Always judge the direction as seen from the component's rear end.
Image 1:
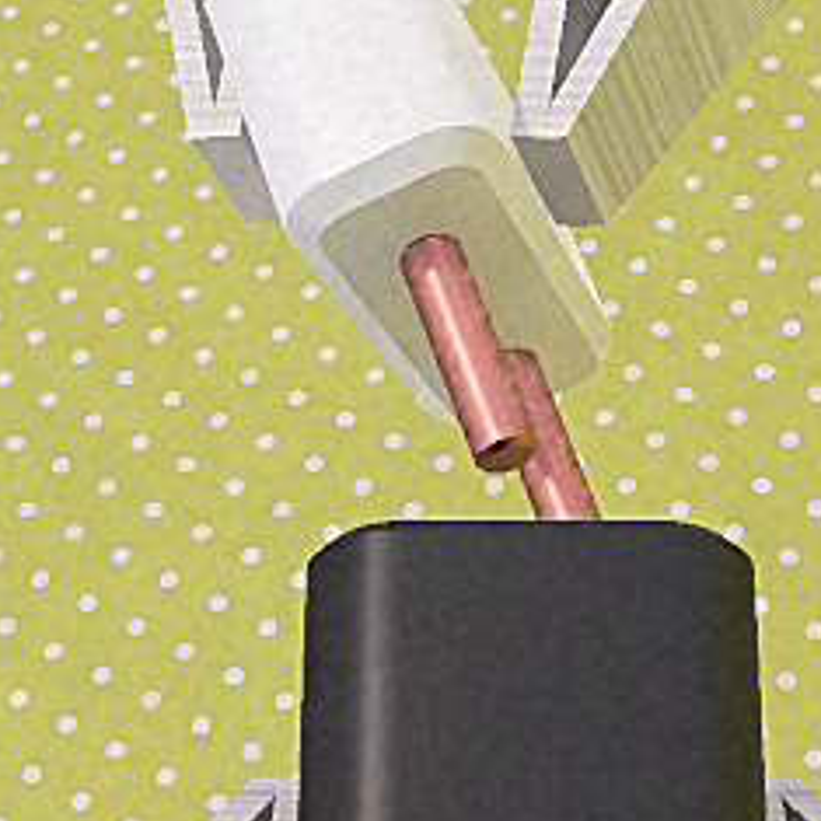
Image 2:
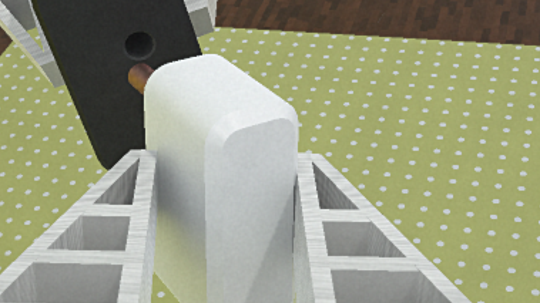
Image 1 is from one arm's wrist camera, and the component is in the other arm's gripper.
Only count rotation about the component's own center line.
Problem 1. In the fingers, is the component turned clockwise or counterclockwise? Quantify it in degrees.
Counterclockwise, 2°

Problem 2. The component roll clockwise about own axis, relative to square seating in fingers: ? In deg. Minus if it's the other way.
-2

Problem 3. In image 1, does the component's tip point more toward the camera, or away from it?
Toward

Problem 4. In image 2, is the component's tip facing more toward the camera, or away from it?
Away
